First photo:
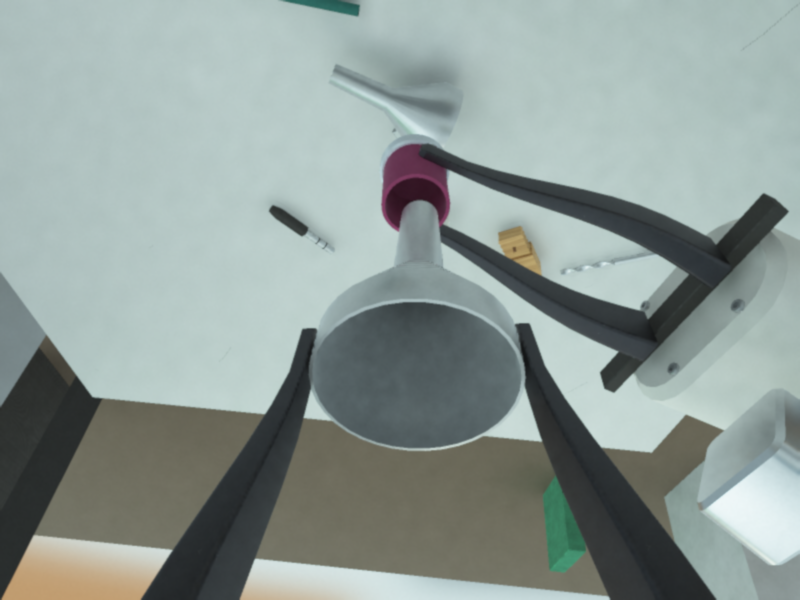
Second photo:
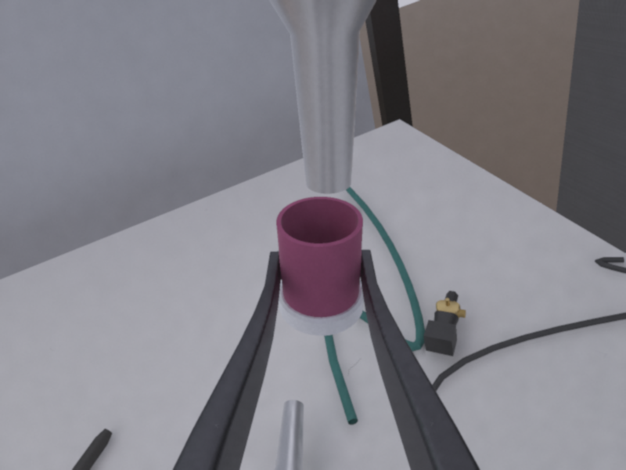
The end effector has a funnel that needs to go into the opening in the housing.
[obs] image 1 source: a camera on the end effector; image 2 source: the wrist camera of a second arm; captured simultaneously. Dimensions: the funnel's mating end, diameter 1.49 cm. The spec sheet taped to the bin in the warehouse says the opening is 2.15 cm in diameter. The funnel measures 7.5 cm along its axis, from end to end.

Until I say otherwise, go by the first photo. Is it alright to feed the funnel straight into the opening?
Yes. It's lined up and straight, so slide it straight in.
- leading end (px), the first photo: (419, 216)
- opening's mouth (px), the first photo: (415, 206)
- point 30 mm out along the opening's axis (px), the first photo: (417, 252)
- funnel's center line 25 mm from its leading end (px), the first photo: (418, 258)
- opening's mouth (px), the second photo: (319, 219)
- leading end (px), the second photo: (328, 182)
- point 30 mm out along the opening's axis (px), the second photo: (317, 115)
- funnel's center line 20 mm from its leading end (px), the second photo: (326, 106)
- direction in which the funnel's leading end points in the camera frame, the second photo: [0.05, 0.82, 0.57]
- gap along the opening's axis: 11.8 mm
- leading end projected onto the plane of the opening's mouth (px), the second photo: (328, 219)
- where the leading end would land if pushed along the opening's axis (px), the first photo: (418, 200)
